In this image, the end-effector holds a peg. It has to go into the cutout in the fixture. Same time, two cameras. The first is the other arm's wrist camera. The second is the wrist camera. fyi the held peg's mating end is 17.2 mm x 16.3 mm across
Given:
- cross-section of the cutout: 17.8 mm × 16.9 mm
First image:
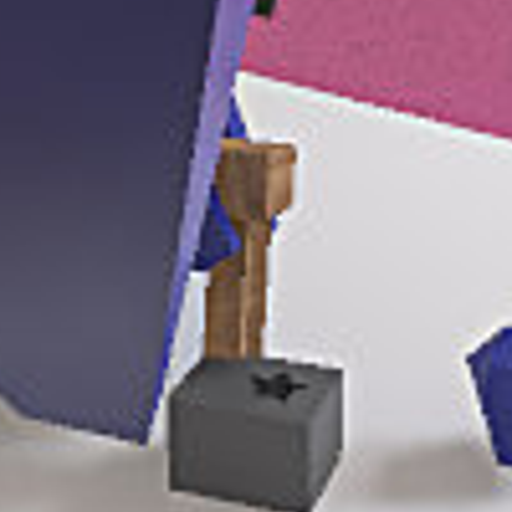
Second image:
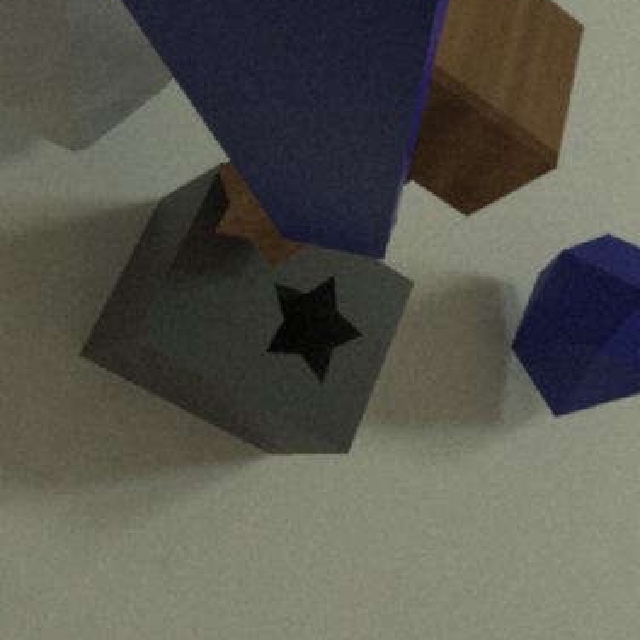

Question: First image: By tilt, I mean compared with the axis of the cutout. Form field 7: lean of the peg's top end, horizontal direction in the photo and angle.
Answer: Right, 4.0°
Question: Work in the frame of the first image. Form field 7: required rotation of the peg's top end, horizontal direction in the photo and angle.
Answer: Left, 4.0°
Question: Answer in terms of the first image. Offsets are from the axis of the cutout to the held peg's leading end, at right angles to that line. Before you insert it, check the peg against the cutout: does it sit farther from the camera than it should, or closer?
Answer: Farther
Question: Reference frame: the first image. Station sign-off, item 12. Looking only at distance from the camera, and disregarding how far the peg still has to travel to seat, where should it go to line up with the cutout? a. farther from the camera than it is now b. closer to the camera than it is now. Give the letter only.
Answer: b
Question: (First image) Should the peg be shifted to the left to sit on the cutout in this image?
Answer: No
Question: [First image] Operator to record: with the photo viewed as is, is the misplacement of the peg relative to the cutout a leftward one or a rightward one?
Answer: Leftward
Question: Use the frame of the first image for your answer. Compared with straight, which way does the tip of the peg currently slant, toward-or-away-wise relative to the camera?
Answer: Toward the camera
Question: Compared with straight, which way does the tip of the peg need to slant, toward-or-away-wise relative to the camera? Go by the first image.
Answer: Away from the camera
